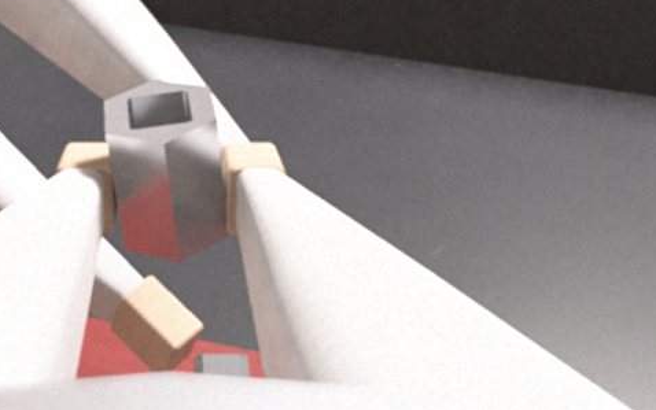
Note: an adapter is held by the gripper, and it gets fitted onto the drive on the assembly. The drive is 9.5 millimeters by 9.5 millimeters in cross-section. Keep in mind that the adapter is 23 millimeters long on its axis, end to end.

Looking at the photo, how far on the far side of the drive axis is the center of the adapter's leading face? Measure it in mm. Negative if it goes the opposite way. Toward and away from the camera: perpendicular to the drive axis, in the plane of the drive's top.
8.3

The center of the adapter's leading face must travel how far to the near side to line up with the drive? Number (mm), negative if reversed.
8.3

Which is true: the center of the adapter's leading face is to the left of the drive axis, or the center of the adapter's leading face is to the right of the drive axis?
left

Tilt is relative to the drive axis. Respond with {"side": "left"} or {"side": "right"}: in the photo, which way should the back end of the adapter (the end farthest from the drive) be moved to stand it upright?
{"side": "right"}

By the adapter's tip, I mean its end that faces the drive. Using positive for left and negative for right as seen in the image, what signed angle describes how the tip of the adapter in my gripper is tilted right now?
-6°

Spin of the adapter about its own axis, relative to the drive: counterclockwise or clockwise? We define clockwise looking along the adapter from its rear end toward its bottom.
counterclockwise

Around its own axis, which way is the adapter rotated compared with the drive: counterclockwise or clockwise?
counterclockwise
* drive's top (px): [222, 369]
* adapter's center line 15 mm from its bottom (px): [164, 152]
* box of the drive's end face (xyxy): [199, 352, 246, 387]
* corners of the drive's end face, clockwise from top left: [199, 352], [243, 352], [246, 387], [200, 387]
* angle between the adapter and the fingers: 72°
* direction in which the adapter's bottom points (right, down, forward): [0.11, 0.88, 0.47]
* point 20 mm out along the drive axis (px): [225, 282]
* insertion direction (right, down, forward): [0.00, 0.88, 0.48]
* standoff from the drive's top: 24.8 mm
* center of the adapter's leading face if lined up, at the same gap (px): [226, 259]
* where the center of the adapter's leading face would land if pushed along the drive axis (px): [174, 332]
